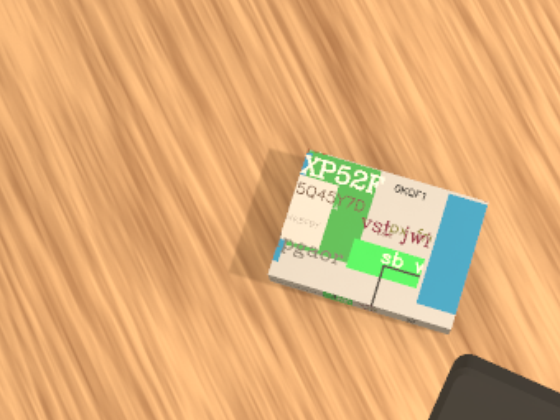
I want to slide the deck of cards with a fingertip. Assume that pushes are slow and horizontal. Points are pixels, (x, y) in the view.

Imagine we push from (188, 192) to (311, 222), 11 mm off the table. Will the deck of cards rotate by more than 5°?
No
